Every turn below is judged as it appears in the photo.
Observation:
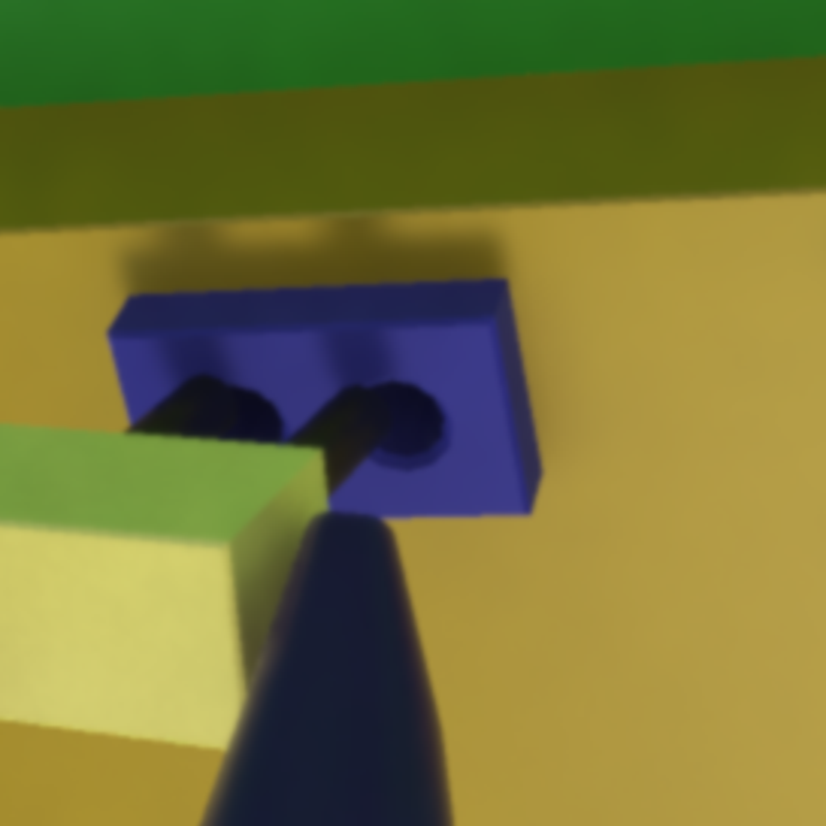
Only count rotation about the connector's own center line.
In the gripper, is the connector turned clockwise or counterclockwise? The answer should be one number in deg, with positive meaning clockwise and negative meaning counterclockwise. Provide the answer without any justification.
-5
